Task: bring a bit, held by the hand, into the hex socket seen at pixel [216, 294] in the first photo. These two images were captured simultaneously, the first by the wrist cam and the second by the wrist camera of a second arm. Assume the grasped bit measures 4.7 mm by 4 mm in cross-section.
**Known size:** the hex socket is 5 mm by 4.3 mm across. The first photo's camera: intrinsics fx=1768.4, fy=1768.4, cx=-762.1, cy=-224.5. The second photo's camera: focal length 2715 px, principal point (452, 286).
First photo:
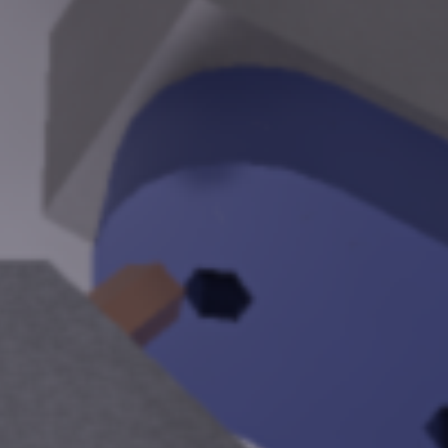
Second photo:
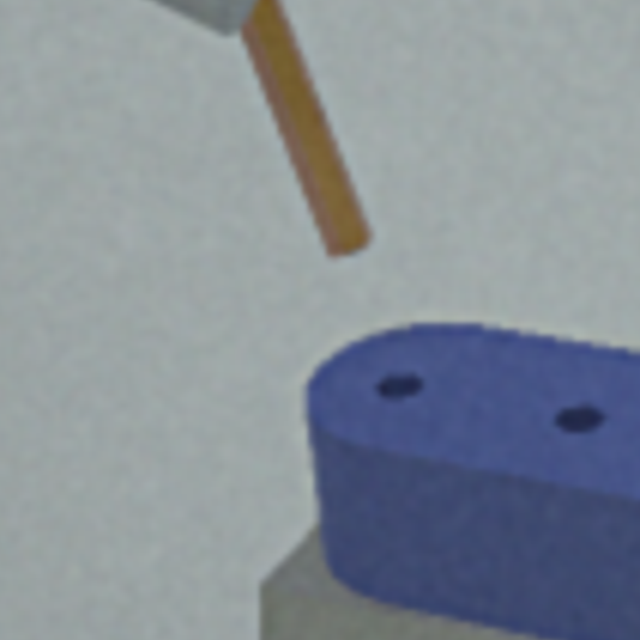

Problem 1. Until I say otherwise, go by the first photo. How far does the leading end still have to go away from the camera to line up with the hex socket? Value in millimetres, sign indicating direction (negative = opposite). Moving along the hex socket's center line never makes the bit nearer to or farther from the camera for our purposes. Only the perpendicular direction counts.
+6

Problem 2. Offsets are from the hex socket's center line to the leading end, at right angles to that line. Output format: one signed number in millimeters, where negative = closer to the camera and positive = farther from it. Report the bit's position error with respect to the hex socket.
-6

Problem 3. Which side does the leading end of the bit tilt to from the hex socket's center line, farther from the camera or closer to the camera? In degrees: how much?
farther, 9.7 deg

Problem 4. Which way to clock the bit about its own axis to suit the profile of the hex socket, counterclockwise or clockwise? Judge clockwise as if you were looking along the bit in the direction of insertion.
clockwise

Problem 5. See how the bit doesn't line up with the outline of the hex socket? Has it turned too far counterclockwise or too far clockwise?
counterclockwise

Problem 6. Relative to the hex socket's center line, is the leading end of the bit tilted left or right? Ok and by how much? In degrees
right, 16.7 deg

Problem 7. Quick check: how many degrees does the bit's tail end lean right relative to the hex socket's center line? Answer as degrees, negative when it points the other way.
-16.7
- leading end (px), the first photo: (153, 290)
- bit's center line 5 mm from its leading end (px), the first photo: (125, 312)
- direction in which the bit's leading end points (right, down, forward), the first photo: [0.74, -0.10, 0.67]
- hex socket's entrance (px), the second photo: (400, 386)
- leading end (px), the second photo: (352, 249)
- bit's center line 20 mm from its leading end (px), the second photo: (271, 45)
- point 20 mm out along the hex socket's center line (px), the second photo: (379, 186)
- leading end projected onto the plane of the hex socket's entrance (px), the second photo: (363, 354)
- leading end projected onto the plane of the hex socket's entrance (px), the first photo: (167, 213)

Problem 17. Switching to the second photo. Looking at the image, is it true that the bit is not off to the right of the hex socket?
Yes

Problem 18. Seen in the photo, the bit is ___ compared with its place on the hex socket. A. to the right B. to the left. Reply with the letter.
B
